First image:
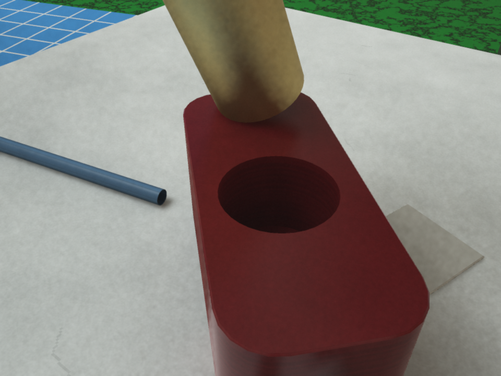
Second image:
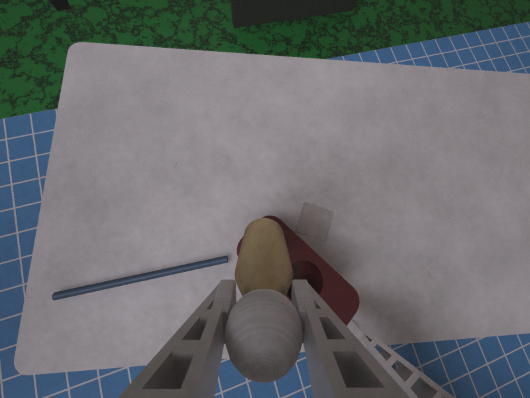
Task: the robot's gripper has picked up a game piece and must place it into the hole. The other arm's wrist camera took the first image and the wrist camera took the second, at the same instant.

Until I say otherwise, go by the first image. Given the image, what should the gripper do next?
Swing the game piece's tail end 17 degrees to the right and 17 degrees away from the viewer, pivoting on its leading end. Shift the game piece 6 mm to the right and 42 mm toward the viewer. Then push it straight in.
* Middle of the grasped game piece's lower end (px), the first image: [259, 88]
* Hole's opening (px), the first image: [278, 190]
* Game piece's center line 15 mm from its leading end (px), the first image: [244, 49]
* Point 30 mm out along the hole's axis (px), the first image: [284, 73]
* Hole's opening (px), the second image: [303, 281]
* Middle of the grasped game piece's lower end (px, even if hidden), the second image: [263, 236]
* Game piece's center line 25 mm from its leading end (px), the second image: [263, 254]
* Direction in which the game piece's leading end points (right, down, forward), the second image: [-0.01, -0.22, 0.97]
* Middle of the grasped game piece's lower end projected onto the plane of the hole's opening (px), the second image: [263, 236]
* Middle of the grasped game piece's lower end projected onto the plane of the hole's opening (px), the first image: [259, 104]
